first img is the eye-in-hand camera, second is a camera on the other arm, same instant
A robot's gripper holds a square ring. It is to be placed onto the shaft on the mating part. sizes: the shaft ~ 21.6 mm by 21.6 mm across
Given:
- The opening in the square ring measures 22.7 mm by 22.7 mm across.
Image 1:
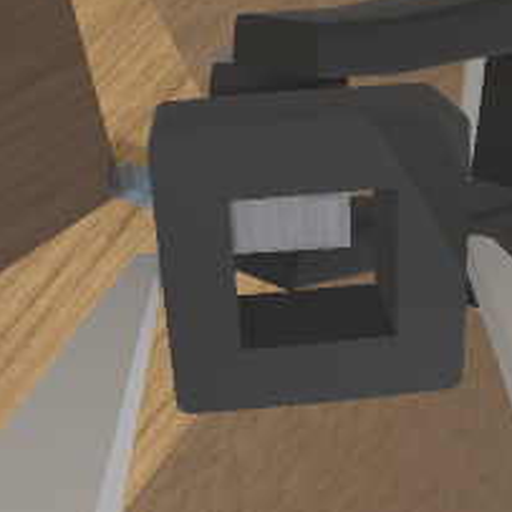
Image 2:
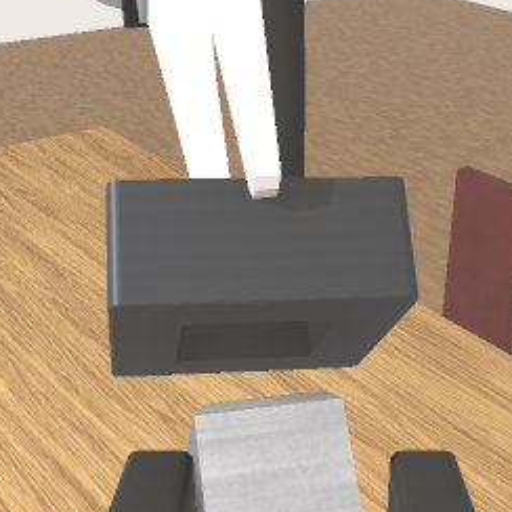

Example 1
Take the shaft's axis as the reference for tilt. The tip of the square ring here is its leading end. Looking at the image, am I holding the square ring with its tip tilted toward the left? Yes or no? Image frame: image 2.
Yes

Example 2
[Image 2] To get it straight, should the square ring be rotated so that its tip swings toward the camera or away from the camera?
Toward the camera

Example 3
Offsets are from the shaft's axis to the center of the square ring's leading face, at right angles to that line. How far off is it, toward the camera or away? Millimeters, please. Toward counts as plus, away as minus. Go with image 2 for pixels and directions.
+2.1 mm

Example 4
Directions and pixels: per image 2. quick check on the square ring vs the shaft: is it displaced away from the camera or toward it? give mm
toward the camera, 2.1 mm
